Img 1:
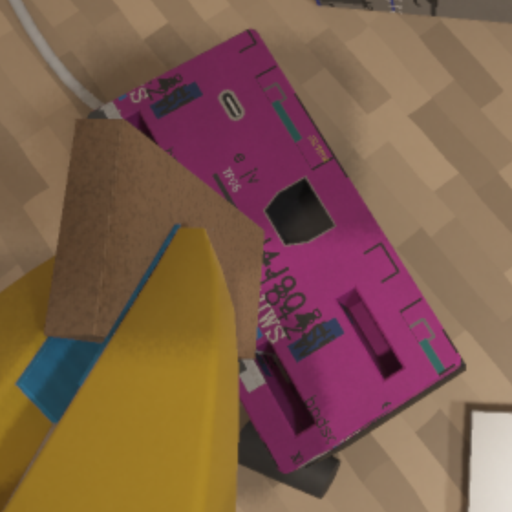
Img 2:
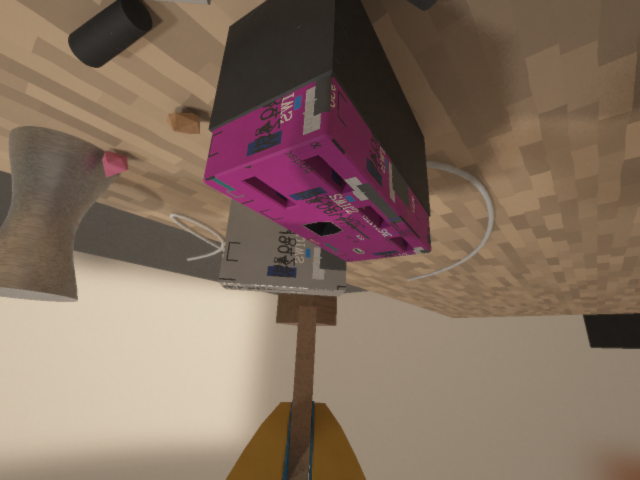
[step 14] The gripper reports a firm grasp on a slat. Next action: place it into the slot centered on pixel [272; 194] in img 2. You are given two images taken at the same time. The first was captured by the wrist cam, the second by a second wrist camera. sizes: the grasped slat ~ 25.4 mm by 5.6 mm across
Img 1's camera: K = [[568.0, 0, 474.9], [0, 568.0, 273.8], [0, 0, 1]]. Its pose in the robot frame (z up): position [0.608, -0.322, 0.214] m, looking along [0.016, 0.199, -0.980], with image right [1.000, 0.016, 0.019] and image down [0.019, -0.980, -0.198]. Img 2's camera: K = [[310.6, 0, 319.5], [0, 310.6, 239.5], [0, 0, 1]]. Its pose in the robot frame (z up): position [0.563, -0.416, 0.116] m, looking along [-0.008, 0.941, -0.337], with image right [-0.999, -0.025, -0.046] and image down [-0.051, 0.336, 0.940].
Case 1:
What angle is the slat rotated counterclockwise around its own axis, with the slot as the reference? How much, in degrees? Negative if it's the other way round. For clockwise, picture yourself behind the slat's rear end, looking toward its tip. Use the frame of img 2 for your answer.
-33
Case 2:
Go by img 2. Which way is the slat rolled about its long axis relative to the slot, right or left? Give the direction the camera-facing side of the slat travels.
Right
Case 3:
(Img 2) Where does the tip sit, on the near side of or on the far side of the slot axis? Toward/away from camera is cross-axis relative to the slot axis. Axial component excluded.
Far side
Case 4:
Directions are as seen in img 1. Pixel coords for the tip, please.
(245, 293)
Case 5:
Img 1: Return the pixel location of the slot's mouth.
(368, 332)
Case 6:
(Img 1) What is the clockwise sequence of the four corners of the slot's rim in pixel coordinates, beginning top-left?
(335, 298), (354, 287), (403, 367), (383, 379)
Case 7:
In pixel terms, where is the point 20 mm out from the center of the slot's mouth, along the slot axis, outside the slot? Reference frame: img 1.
(354, 324)
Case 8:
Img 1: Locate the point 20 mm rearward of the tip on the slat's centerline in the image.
(199, 272)
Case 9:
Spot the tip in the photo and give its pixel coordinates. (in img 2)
(308, 311)
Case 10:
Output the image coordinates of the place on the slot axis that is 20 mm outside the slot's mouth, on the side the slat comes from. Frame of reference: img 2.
(266, 242)
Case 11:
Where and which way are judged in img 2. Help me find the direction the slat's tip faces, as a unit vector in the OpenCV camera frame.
[0.05, -0.94, 0.34]
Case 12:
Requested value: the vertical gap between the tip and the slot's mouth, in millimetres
43.8
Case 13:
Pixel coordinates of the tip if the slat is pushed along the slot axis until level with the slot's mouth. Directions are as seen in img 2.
(315, 200)
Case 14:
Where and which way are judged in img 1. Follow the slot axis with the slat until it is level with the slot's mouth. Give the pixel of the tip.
(306, 320)
